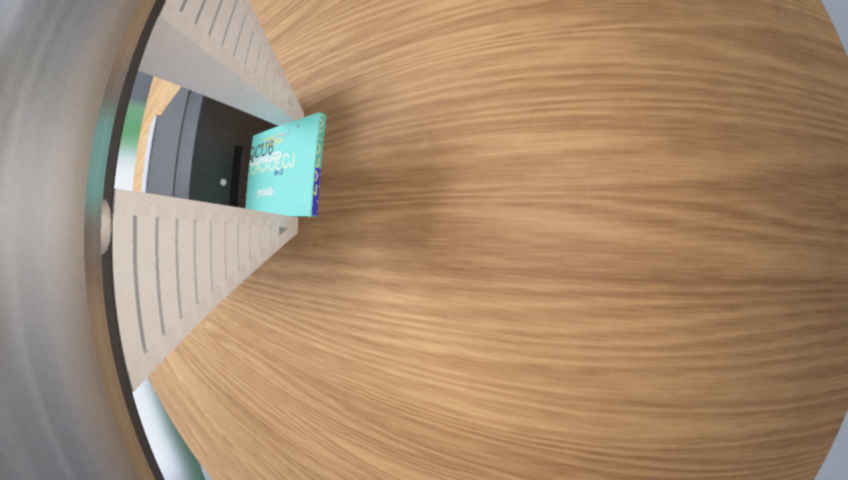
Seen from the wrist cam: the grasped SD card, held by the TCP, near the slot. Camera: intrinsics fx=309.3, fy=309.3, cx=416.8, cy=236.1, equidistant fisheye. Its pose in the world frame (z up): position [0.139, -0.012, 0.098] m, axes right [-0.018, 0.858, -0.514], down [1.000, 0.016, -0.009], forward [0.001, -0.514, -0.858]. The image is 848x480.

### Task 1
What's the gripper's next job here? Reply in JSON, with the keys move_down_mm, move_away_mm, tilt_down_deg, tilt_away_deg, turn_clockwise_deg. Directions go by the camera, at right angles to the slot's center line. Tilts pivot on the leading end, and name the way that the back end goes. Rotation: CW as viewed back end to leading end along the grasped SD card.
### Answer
{"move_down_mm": 1.2, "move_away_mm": -2.0, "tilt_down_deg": -2, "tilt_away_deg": 1, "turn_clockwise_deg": 0}

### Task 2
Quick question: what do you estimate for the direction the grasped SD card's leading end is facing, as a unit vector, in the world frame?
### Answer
[-0.04, -1.00, 0.00]

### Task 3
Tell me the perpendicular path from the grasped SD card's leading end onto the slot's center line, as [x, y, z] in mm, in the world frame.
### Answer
[1.8, 0.0, 1.5]

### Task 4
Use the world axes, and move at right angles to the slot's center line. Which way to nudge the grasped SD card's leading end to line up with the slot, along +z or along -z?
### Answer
+z

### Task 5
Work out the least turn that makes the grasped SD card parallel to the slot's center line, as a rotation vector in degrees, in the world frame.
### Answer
[0, 0, 2]

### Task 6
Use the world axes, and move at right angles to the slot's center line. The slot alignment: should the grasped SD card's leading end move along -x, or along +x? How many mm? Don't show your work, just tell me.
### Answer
+x, 1.8 mm
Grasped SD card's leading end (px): (251, 175)
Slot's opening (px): (235, 183)
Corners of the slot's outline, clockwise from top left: (235, 144), (243, 146), (237, 223), (229, 223)
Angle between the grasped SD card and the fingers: 71 degrees
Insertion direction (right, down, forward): [-0.86, -0.02, 0.51]
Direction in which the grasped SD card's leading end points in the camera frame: [-0.86, -0.06, 0.51]
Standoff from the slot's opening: 7.7 mm
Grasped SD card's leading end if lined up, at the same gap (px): (246, 180)
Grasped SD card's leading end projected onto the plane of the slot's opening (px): (240, 178)
